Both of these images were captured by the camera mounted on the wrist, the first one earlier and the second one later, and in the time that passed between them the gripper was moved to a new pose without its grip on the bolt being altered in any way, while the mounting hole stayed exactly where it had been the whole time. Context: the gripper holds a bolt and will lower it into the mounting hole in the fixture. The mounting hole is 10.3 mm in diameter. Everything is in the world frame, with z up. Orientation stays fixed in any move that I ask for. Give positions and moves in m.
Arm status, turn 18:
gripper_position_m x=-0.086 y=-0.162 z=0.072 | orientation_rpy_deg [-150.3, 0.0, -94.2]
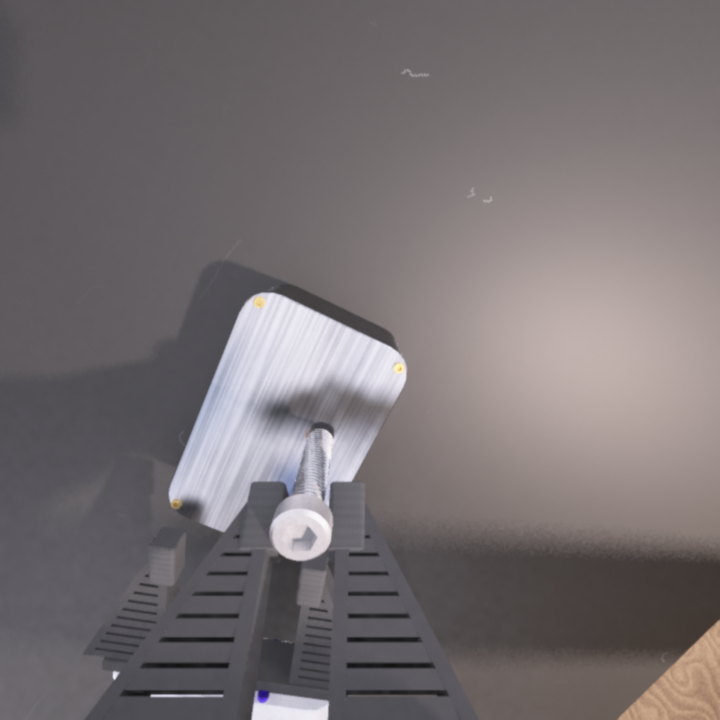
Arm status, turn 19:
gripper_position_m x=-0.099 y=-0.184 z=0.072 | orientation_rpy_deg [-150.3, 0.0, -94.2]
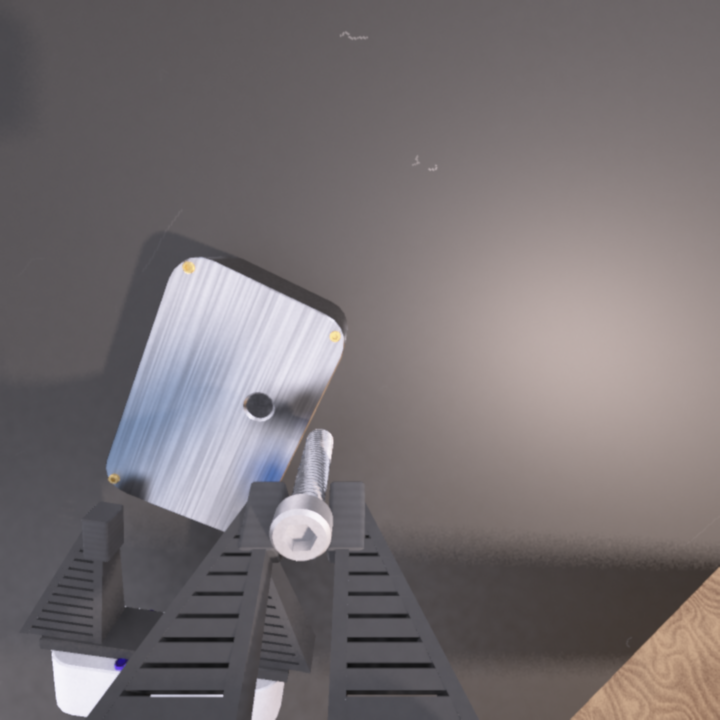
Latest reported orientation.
[-150.3, 0.0, -94.2]

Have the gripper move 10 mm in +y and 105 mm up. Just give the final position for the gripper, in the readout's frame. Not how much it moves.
x=-0.099 y=-0.174 z=0.177

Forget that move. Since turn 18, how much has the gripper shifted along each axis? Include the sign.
x=-0.013 y=-0.022 z=0.000
